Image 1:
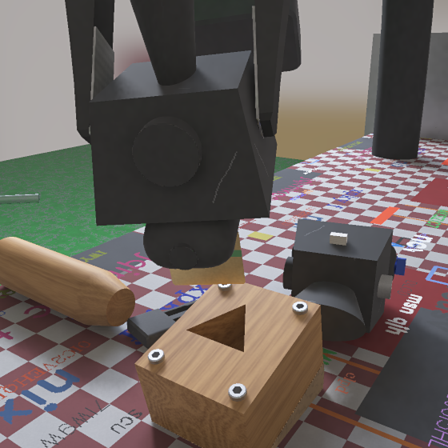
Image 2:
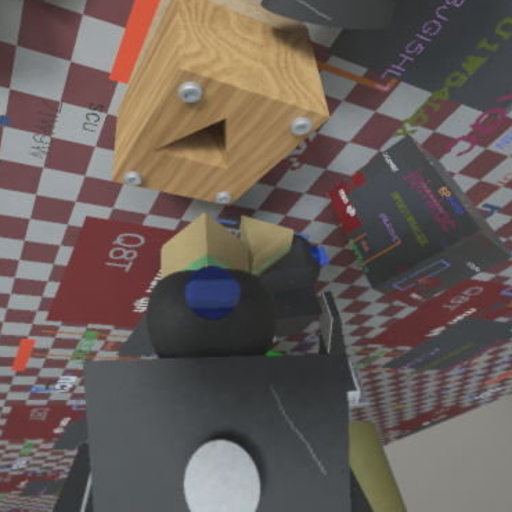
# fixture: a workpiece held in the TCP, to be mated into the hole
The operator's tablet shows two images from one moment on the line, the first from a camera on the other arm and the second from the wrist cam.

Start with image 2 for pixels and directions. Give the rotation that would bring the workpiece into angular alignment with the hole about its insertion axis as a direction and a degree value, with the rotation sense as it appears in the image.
clockwise 26 deg
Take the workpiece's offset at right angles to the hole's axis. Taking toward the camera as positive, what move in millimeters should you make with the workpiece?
2.4 mm
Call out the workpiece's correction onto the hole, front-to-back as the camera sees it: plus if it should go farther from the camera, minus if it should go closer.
-2.4 mm
